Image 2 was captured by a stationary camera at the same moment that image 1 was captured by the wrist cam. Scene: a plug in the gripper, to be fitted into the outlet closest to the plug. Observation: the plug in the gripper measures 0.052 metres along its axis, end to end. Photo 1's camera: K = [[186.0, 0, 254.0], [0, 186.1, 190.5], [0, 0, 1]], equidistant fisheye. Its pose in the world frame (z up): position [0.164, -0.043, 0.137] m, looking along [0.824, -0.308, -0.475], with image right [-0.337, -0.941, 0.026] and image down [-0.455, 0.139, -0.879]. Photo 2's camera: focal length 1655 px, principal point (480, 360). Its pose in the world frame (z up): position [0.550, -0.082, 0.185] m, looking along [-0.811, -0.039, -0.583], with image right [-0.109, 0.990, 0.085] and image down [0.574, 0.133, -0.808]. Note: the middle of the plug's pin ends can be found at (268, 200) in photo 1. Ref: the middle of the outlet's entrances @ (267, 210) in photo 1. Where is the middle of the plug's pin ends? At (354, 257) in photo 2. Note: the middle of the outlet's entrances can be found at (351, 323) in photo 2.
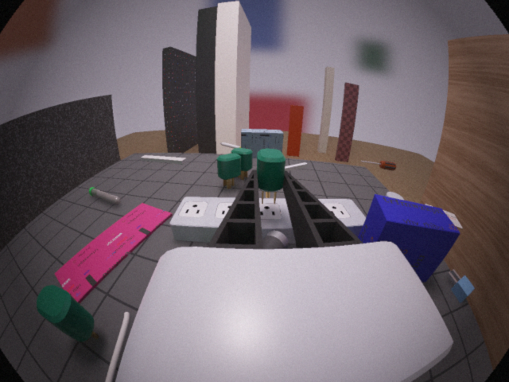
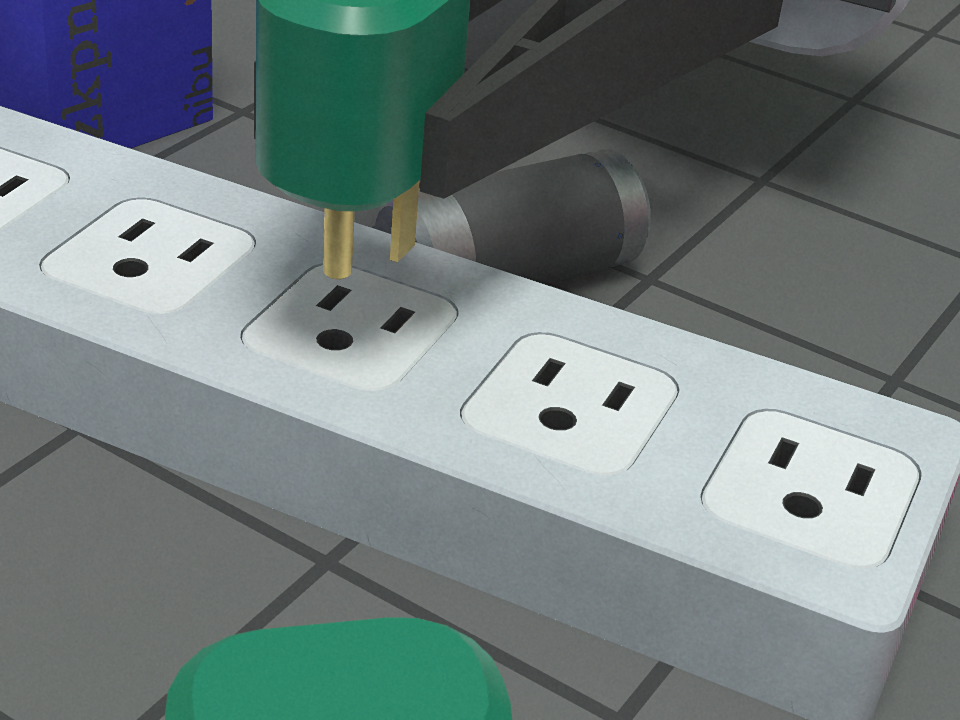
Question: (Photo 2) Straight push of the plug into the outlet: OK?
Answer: Yes. It's lined up and straight, so push it straight in.
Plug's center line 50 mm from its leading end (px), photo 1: (271, 154)
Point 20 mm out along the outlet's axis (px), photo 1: (268, 194)
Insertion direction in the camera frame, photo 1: [-0.03, 0.88, 0.48]
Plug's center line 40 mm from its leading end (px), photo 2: (364, 37)
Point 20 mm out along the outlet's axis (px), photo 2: (356, 223)
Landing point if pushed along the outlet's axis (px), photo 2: (351, 322)
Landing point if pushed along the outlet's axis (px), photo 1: (267, 210)
